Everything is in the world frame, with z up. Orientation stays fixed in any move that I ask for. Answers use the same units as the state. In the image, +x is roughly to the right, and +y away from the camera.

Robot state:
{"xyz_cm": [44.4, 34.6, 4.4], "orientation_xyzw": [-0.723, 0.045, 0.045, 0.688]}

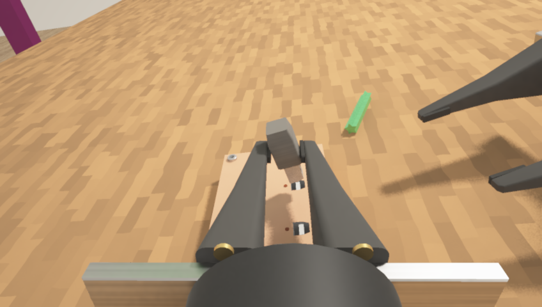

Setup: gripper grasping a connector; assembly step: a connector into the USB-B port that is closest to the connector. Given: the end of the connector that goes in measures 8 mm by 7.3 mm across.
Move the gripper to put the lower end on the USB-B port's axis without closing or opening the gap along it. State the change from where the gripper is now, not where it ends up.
[0.0, 0.5, 0.0]

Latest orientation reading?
[-0.723, 0.045, 0.045, 0.688]

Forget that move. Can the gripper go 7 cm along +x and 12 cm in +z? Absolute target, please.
[51.4, 34.6, 16.4]
